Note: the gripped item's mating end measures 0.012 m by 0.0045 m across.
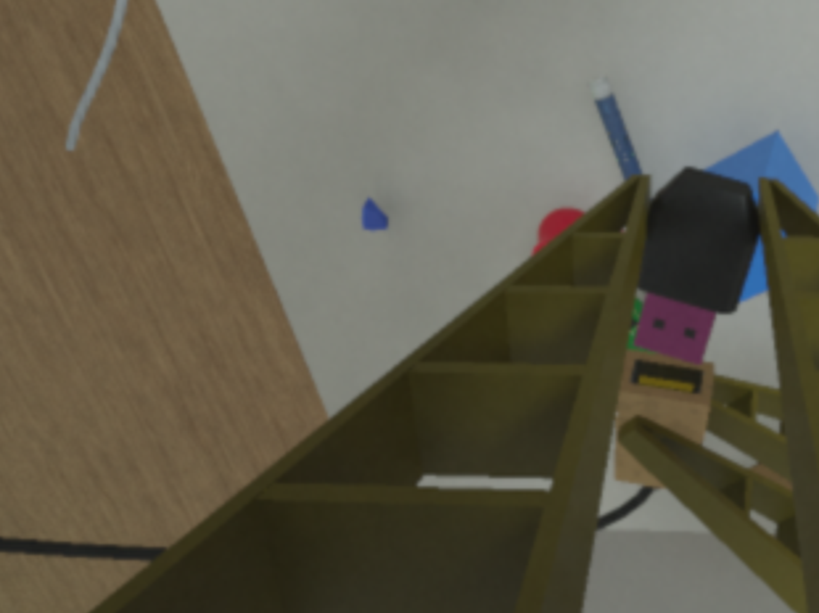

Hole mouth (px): (667, 376)
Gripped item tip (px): (668, 348)
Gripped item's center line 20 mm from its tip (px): (697, 247)
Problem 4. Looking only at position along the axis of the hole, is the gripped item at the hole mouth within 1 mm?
No
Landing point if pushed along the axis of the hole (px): (665, 376)
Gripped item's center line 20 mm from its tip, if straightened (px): (677, 269)
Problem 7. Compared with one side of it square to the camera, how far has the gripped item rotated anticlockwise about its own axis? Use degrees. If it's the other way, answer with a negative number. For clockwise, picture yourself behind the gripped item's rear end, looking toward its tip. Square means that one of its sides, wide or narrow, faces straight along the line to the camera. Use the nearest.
0
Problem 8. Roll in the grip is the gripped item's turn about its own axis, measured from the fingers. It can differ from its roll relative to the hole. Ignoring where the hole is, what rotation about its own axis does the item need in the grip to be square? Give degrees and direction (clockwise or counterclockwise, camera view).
7° counterclockwise
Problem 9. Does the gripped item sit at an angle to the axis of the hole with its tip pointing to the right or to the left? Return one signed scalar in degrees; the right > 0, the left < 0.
-8
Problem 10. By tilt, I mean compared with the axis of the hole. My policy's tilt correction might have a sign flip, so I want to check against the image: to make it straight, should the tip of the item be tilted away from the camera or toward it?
The tip should be tilted away from the camera.
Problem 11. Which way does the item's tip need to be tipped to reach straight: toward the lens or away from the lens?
Away from the lens, by 18°.
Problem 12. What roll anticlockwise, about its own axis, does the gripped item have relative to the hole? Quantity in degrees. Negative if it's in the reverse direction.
-4
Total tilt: 20°
